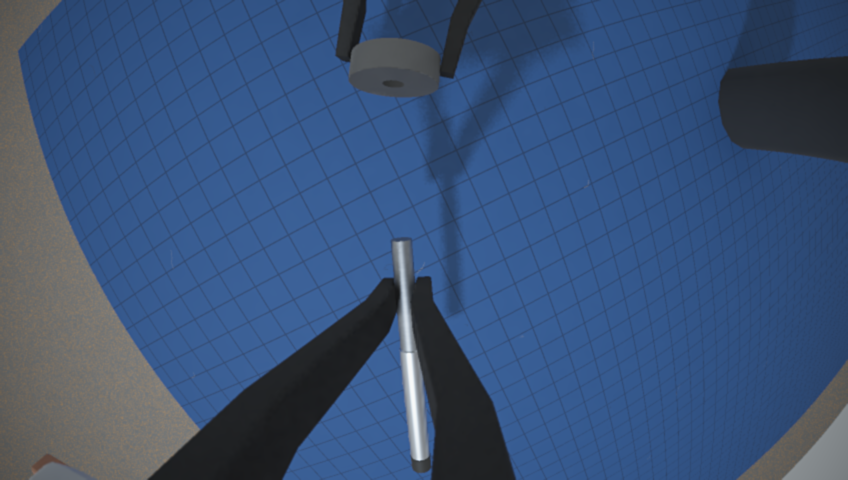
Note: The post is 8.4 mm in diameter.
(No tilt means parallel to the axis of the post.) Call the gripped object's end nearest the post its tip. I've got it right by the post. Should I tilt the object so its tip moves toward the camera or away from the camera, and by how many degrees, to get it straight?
Tip away from the camera, 7.9°
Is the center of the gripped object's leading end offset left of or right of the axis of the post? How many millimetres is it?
1.1 mm right
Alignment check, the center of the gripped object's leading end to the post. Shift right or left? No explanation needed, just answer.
Left
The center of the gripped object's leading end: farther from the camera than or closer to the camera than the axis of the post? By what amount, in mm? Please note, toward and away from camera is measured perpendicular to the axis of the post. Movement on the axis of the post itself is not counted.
18.6 mm farther
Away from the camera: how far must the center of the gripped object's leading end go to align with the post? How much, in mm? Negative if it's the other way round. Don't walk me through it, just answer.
-18.6
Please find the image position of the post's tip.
(401, 239)
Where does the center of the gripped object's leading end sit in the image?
(393, 84)
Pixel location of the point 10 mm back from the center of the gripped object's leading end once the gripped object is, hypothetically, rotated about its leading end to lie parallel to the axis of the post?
(392, 61)
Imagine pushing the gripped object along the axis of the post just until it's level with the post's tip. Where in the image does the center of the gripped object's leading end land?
(403, 230)
